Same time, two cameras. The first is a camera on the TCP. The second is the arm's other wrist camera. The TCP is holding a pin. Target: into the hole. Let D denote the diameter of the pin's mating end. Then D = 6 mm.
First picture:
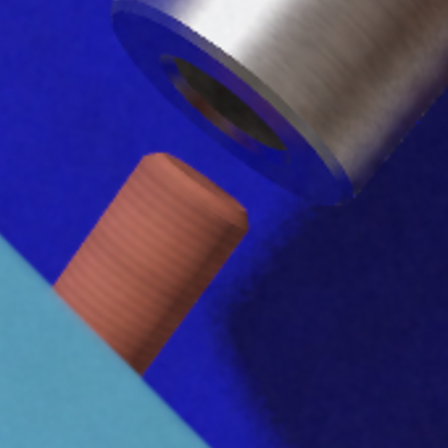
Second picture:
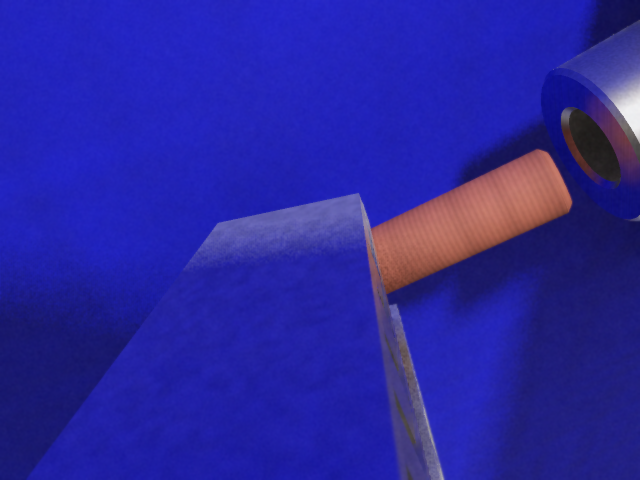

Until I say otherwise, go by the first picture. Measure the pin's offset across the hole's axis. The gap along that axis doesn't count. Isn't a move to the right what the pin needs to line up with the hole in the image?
No
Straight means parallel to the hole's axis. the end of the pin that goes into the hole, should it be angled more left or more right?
right
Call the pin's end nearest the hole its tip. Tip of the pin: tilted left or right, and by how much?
Left by 4°
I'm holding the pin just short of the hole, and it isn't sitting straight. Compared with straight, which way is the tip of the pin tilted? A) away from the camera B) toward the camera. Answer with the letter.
B
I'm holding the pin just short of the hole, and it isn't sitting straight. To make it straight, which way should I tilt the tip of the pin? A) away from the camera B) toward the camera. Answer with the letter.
A
